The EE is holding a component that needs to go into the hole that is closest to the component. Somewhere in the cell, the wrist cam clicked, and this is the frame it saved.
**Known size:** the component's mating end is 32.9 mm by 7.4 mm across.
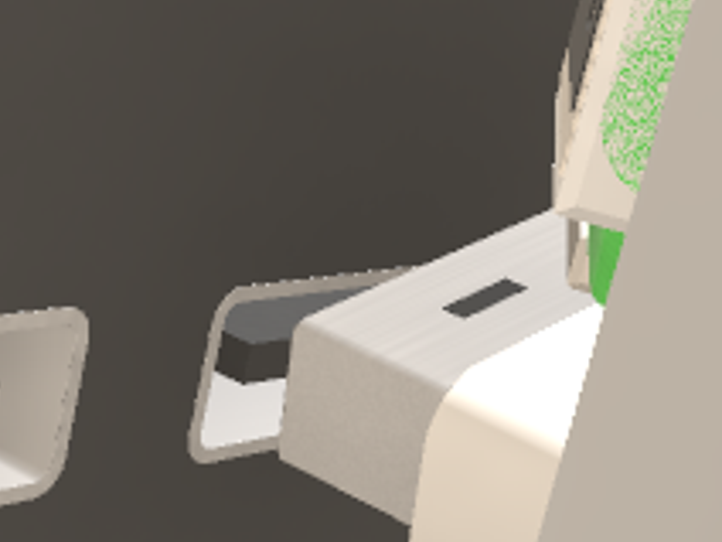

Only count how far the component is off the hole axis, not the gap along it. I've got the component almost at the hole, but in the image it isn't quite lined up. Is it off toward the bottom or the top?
top
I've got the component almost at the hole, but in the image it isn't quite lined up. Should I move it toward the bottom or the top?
bottom
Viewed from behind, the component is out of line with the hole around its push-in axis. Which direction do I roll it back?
Clockwise
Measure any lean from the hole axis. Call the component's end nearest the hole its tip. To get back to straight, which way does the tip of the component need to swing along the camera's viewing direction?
Away from the camera
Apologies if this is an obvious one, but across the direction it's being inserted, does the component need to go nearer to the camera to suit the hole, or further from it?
further
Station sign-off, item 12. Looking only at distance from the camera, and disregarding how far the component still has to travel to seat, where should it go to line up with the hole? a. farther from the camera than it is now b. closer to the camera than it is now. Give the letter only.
a
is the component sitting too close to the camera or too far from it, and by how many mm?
too close to the camera, 7 mm
